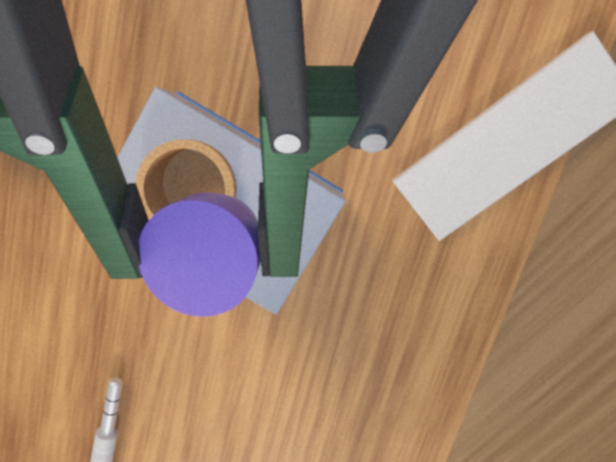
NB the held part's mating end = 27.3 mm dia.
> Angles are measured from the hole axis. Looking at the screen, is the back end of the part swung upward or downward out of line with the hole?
downward
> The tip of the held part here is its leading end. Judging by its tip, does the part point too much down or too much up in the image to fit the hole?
up
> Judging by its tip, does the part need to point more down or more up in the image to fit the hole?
down
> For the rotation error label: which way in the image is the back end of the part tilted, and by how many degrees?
Left, 5°
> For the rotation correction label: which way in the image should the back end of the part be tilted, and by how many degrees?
Right, 5°
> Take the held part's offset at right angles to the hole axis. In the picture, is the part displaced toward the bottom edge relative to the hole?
Yes
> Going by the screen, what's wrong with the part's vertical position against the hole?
It's low
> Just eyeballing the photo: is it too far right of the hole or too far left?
It's too far right.
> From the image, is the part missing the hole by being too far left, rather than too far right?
No
